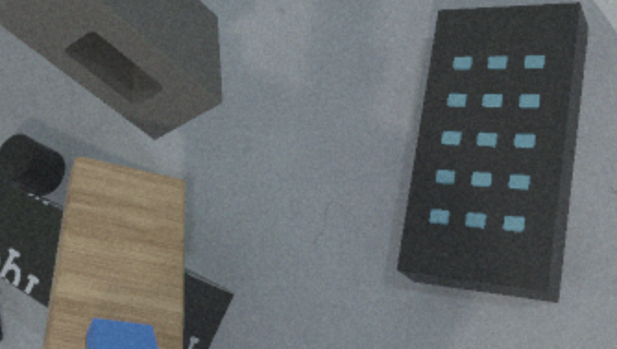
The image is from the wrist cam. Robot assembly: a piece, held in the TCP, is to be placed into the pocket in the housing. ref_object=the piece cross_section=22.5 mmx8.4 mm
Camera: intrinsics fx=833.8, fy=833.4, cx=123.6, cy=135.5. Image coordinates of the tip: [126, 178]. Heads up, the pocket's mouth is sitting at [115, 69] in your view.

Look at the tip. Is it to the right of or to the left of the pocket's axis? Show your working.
Tip at [126, 178], pocket at [115, 69]
Gap along the axis ≈ 26.9 mm
Pushed straight in, it lands at [130, 82]
Its miss has a component of 16.3 px right
Scale that way ≈ 4.57 px/mm
Offset = 16.3 / 4.57 = 3.6 mm
Answer: Right
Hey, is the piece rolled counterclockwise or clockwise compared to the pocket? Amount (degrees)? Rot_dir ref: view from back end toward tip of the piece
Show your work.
Across its tip, its midline runs from [76, 167] to [176, 189]
Matched to the pocket, that would run from [90, 150] to [160, 206]
So it's rolled about 33° counterclockwise
Answer: Counterclockwise, 33 deg
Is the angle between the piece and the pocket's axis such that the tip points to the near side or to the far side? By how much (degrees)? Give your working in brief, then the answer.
If it were straight, the piece would be seen about 52° from end-on
It's seen about 46° from end-on
Its back end leans 52 - 46 = 6° to the near side, so its tip points to the far side
Answer: Far side, 6 deg
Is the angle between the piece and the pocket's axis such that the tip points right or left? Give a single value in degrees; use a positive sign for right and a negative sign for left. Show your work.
Tip at [126, 178]
30 mm back along its center line: [116, 303]
If it were straight, that would be at [121, 313]
The difference has a component of 5.6 px left
At about 5.72 px/mm, that's 5.6 / 5.72 = 1.0 mm
Its back end leans asin(1.0 / 30) = 2° that way, so its tip points right
Answer: 2
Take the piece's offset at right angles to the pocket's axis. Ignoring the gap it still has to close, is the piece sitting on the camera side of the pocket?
No
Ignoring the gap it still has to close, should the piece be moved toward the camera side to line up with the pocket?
Yes
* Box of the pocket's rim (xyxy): [62, 29, 165, 106]
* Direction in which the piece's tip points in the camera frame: [0.06, -0.69, 0.73]
